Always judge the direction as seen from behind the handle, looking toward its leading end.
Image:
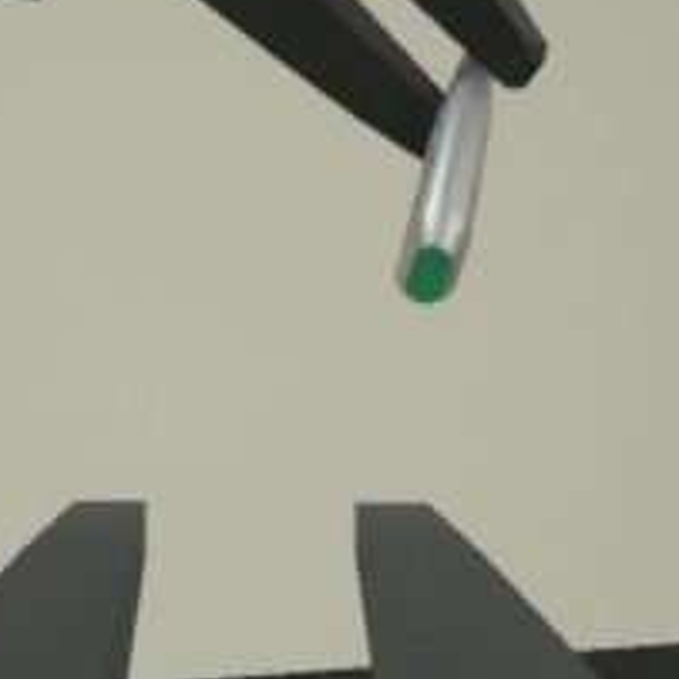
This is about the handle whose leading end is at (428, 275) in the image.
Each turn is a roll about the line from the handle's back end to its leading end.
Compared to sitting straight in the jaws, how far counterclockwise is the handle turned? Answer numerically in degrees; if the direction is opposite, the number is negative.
-18

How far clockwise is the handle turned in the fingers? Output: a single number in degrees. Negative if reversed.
18

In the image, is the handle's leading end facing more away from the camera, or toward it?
toward
